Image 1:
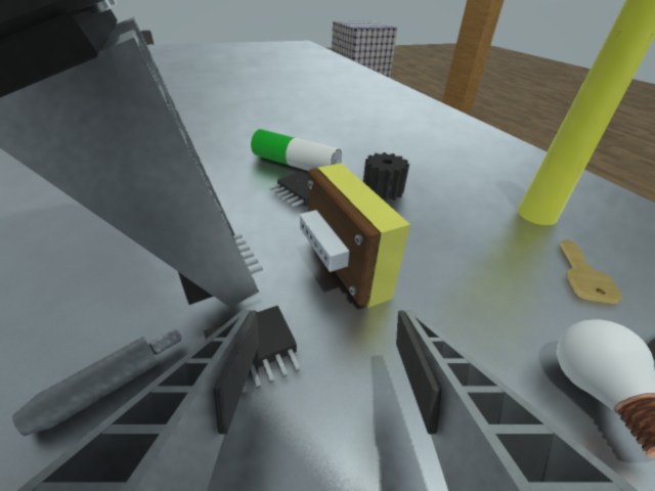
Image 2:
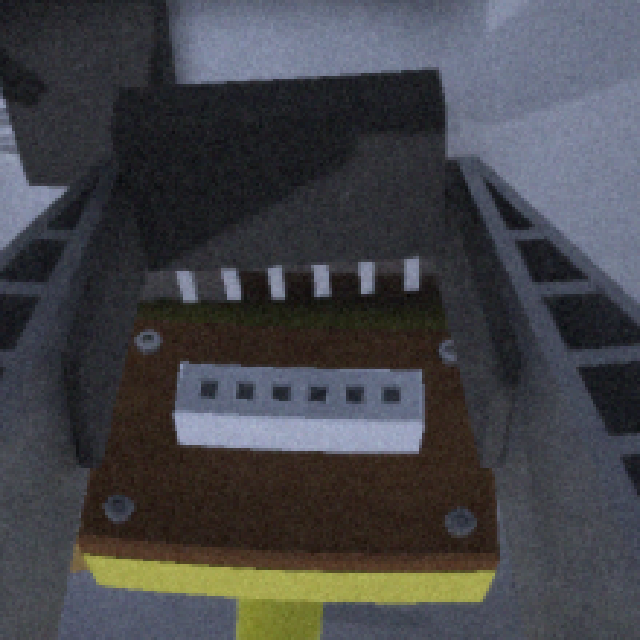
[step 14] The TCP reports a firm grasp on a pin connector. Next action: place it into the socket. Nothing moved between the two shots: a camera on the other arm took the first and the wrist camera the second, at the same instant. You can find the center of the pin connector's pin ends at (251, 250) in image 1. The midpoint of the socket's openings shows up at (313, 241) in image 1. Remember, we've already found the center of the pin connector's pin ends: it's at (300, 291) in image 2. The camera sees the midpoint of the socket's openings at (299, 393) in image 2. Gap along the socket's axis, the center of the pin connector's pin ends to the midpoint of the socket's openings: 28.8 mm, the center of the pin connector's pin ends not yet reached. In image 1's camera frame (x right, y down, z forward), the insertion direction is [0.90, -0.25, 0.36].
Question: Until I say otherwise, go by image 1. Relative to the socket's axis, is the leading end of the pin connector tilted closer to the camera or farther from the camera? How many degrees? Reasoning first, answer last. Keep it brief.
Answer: If it were straight, the pin connector would be seen about 82° from end-on
It's seen about 79° from end-on
Its back end leans 82 - 79 = 3° closer to the camera, so its leading end points farther from the camera
Answer: 3 deg farther

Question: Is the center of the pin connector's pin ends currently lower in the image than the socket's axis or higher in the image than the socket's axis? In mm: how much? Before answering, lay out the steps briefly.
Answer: Leading end at (251, 250), socket at (313, 241)
Gap along the axis ≈ 28.8 mm
Pushed straight in, it lands at (313, 234)
Its miss has a component of 6.7 px up in the image
Scale that way ≈ 2.17 px/mm
Offset = 6.7 / 2.17 = 3.1 mm
Answer: 3.1 mm higher

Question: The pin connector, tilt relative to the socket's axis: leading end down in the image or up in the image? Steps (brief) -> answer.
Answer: Leading end at (251, 250)
20 mm back along its center line: (204, 265)
If it were straight, that would be at (203, 263)
The difference has a component of 2.6 px down in the image
At about 2.47 px/mm, that's 2.6 / 2.47 = 1.1 mm
Its back end leans asin(1.1 / 20) = 3° that way, so its leading end points up in the image
Answer: Up

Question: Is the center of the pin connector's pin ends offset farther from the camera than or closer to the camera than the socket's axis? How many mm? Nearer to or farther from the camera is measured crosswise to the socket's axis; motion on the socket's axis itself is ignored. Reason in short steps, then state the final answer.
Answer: Image 1: leading end at (251, 250), socket at (313, 241)
Image 2: leading end at (300, 291), socket at (299, 393)
Let g be the gap along the axis, d the offset away from image 1's camera, and s the offset downward in image 1
s ≈ -3.1 mm
In image 1 it looks 26.6 mm out along the axis: 0.95 g + 0.32 d = 26.6
In image 2 it looks 0.3 mm across the axis (right is positive): 0.8 d - 0.61 s = 0.3
Solving: g = 28.7 mm, d = -2.0 mm
Answer: 2.0 mm closer

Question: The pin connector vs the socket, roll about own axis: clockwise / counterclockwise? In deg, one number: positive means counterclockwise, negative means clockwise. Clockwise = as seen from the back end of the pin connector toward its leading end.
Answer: 3
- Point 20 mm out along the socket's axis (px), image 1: (272, 252)
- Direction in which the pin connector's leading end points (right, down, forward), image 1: [0.87, -0.30, 0.40]
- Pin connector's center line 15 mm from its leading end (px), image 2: (289, 204)
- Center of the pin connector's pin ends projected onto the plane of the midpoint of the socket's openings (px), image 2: (302, 414)

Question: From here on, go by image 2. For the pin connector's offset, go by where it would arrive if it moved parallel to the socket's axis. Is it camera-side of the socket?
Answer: Yes.
